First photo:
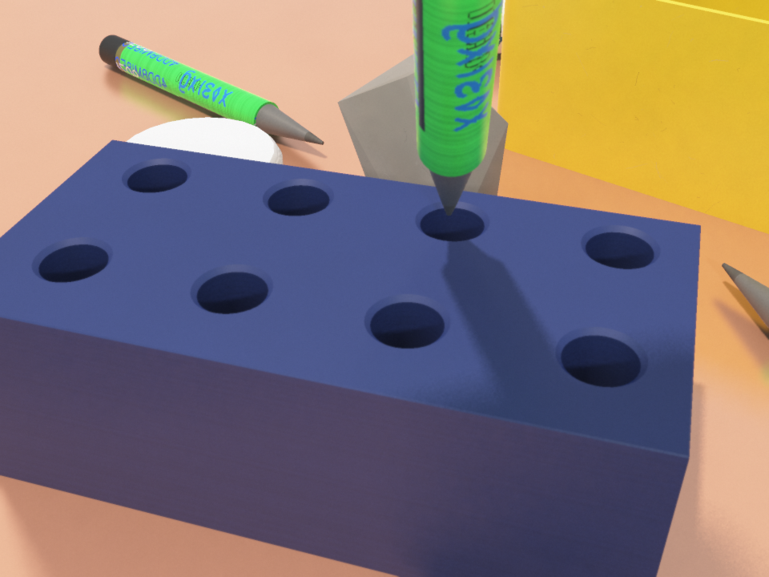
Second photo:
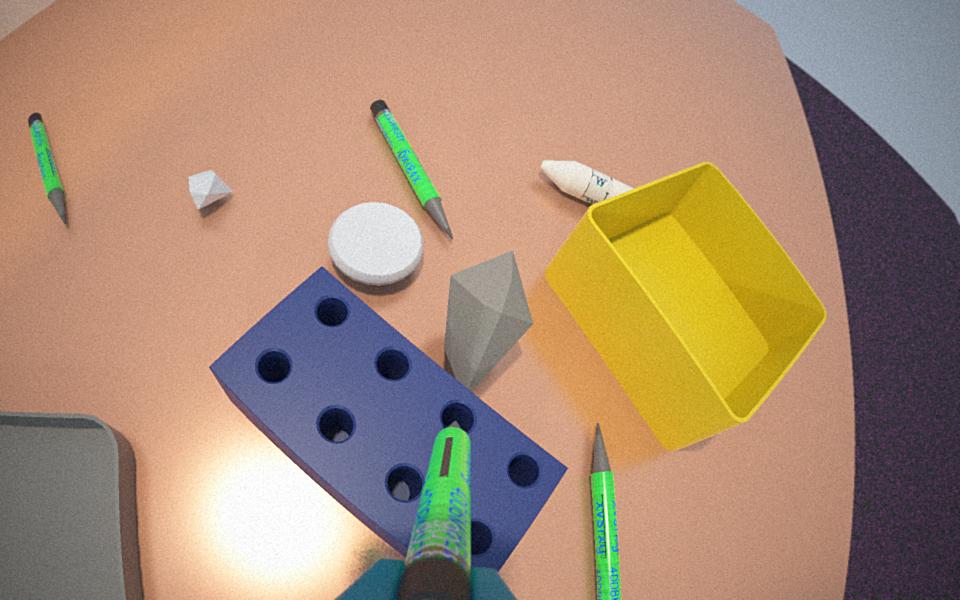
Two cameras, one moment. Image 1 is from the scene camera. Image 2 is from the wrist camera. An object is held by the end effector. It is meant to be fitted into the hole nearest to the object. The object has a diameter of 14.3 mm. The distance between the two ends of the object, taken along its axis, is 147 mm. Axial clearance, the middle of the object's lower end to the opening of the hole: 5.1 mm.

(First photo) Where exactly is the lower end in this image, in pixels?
(449, 213)

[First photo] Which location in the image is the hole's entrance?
(452, 220)

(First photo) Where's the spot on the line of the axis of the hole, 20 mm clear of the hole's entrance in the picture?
(455, 148)

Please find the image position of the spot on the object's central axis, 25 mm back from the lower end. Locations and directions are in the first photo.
(450, 164)

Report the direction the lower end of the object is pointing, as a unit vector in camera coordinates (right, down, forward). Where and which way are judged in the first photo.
[0.05, 0.34, 0.94]

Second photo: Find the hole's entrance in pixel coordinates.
(458, 417)

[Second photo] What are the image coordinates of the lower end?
(455, 422)

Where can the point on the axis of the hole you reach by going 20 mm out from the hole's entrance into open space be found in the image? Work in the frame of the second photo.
(469, 406)

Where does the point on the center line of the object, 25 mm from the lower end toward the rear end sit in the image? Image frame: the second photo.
(453, 438)

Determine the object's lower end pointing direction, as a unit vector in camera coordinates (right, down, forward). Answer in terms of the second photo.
[-0.02, -0.01, 1.00]

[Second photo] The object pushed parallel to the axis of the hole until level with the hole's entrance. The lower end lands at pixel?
(452, 425)

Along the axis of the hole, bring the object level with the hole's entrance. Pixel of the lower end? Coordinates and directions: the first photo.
(448, 230)

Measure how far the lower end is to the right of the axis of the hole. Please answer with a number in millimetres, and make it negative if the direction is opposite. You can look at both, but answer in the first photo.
-1

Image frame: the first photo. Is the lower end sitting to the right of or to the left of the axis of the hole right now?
left

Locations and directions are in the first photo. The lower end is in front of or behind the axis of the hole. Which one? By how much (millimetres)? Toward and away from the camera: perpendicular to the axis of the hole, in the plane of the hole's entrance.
5 mm in front

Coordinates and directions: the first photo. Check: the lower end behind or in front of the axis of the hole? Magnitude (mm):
5 mm in front

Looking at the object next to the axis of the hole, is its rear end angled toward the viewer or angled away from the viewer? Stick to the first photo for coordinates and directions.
toward

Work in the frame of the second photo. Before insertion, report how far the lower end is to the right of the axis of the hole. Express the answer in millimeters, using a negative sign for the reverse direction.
-3

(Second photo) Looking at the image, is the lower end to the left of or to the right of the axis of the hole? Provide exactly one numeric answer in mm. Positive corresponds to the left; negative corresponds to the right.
3
